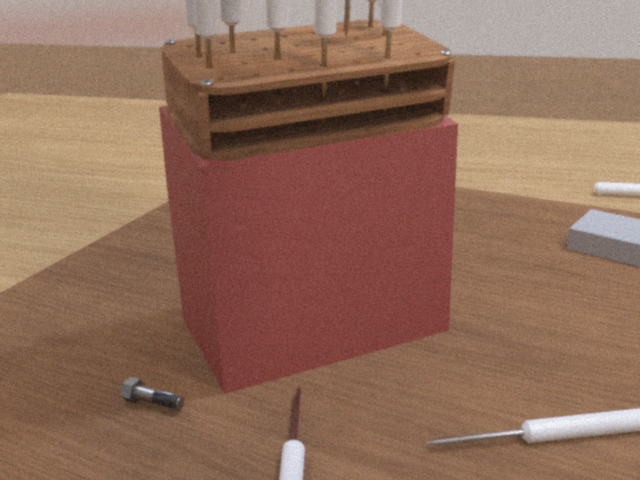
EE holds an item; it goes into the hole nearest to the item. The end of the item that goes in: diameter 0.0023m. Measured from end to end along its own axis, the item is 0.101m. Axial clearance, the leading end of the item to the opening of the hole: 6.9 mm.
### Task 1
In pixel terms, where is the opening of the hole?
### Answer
[341, 51]
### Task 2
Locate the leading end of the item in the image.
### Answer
[346, 36]
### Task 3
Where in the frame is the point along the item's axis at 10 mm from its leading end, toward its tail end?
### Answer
[347, 12]
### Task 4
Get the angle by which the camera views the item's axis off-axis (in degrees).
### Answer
71 degrees
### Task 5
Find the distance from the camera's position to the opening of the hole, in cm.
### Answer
32.3 cm
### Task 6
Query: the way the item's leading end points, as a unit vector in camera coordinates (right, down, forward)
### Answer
[-0.03, 0.83, 0.56]
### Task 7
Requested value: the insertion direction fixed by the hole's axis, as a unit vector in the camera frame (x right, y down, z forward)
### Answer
[-0.02, 0.85, 0.52]
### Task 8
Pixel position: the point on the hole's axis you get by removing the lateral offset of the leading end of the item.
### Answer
[341, 34]
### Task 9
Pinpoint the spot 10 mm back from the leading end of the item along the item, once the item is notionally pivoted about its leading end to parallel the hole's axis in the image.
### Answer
[346, 12]
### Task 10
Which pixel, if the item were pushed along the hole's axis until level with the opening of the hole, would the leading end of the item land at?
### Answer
[345, 53]
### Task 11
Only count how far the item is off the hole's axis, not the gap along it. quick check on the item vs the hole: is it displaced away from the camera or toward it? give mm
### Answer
toward the camera, 2.8 mm
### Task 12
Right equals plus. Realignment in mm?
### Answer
-1.8 mm
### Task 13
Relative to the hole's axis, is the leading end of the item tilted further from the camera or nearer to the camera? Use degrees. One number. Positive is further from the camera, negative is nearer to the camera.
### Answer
2
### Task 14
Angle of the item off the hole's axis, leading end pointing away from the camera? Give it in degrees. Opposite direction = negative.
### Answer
2
